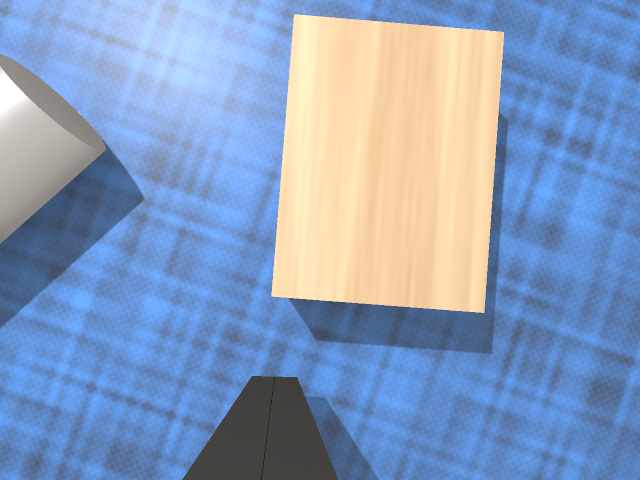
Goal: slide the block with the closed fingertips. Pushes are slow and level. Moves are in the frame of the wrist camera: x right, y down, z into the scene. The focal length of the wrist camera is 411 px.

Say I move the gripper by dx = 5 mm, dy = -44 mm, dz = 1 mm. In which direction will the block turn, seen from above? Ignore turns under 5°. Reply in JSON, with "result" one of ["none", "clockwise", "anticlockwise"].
{"result": "clockwise"}

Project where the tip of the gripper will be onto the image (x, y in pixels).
[294, 233]

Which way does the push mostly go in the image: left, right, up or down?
up

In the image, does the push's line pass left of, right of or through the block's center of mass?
Left of it
